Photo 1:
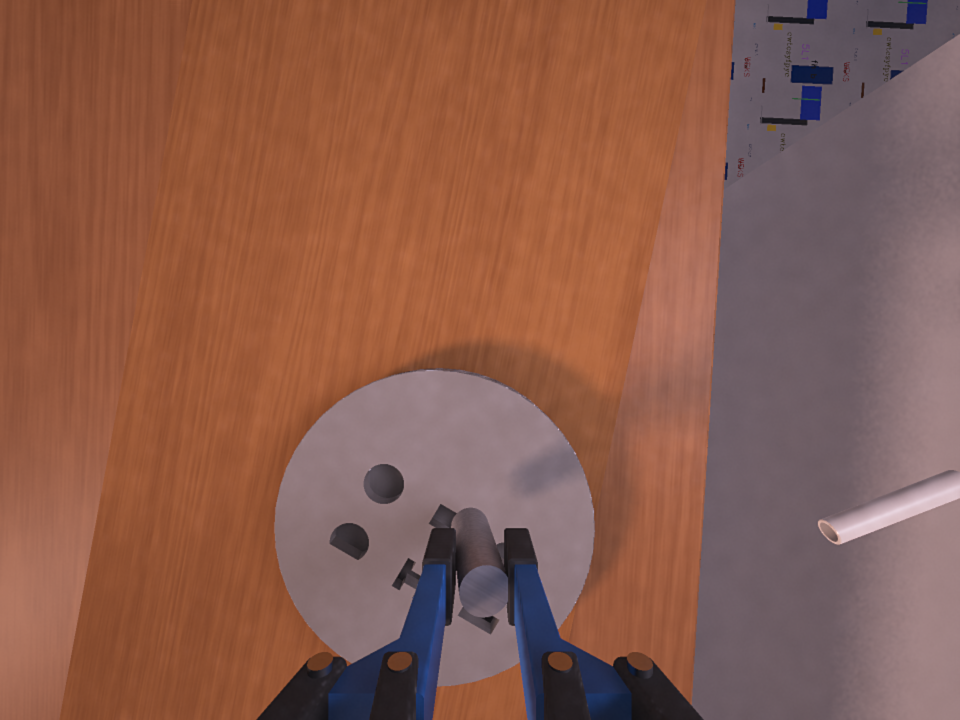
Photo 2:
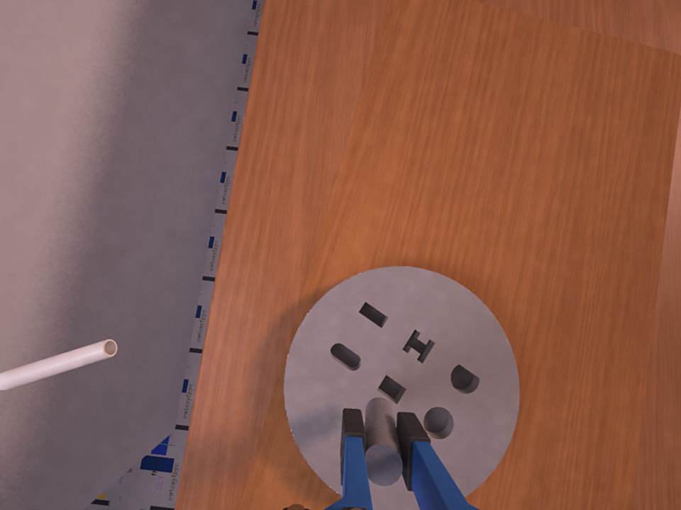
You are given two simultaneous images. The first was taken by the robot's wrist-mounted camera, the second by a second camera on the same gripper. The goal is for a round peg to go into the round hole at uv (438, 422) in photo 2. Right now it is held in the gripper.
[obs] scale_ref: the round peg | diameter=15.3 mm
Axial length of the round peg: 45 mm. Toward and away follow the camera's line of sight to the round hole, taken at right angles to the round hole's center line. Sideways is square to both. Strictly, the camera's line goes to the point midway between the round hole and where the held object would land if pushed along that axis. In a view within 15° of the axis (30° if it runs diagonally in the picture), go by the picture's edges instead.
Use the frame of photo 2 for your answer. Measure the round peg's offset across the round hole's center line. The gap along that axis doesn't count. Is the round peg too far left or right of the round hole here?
left
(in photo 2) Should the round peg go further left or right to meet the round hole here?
right
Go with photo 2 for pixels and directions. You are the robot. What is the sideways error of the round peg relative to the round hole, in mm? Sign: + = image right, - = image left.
-26.3 mm
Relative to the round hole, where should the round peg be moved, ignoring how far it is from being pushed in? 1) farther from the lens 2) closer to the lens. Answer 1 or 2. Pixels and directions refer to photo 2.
1
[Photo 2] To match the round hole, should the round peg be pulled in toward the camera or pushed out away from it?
Pushed out
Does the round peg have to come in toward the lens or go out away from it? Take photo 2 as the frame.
out
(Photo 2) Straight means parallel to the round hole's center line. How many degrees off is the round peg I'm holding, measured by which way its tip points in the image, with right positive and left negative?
7°
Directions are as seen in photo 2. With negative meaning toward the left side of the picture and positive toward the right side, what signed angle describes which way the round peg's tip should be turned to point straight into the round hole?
-7°
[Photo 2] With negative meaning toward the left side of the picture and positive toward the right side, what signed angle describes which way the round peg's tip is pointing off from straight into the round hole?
+7°
